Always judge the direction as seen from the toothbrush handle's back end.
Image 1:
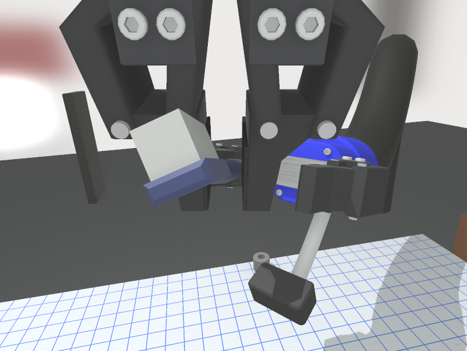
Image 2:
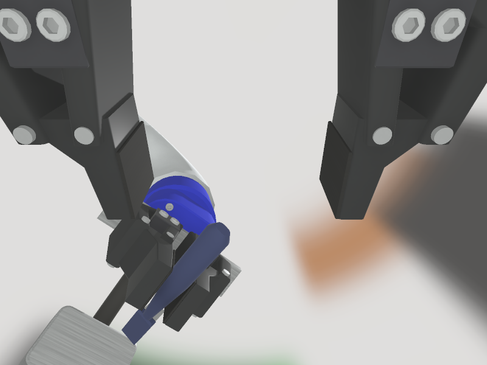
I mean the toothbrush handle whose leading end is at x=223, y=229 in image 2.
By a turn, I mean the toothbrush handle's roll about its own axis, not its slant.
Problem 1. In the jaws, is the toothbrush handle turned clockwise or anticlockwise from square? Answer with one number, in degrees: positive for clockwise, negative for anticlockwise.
-23
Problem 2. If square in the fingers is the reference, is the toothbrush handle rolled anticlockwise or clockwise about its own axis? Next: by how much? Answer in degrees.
23° anticlockwise
